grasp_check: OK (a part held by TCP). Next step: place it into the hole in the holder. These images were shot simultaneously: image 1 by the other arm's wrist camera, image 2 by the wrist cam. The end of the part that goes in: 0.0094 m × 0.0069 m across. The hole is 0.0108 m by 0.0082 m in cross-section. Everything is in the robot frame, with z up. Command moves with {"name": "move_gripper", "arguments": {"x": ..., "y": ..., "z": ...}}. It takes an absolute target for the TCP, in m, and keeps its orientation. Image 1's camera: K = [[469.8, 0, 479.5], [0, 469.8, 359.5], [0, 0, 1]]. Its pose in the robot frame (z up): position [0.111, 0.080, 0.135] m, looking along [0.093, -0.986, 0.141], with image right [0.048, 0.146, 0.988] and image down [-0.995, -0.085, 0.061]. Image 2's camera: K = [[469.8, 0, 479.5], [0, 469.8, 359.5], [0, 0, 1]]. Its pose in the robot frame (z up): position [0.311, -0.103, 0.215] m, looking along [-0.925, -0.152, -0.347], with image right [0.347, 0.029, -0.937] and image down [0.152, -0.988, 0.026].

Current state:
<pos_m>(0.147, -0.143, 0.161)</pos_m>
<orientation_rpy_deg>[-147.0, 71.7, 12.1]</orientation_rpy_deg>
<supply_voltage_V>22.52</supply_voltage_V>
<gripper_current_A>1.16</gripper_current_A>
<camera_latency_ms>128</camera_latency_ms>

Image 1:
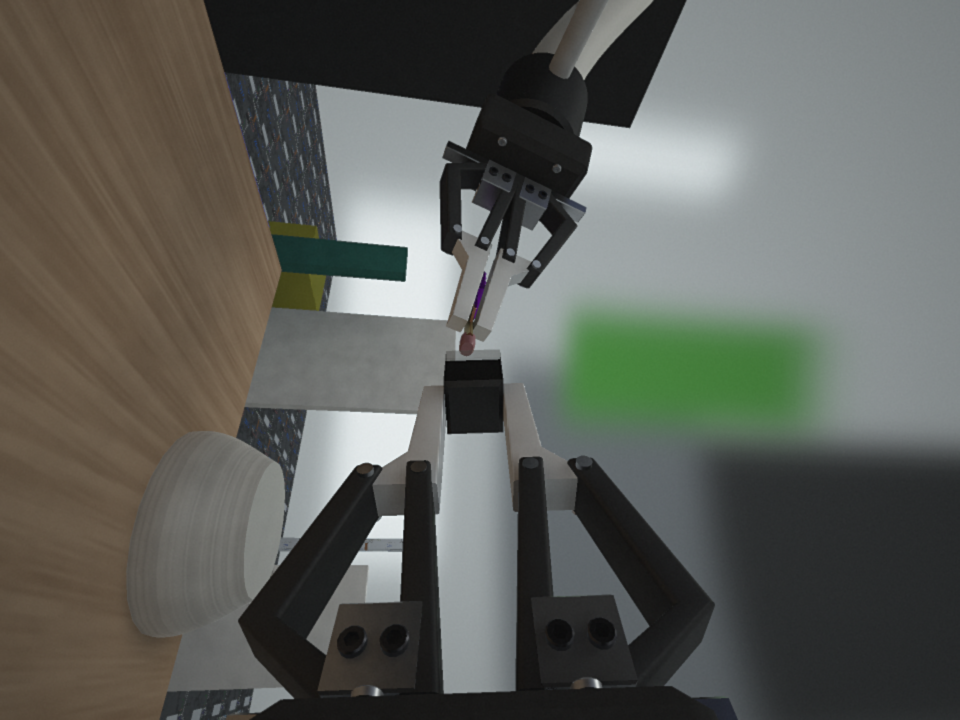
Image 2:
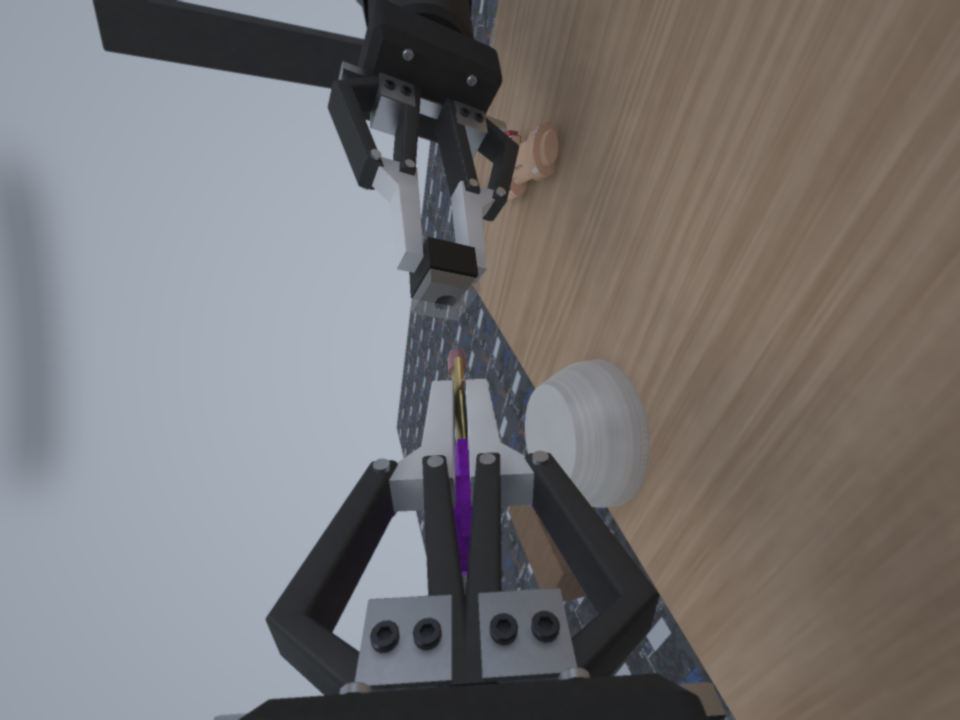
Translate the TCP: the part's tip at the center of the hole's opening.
{"name": "move_gripper", "arguments": {"x": 0.134, "y": -0.124, "z": 0.162}}
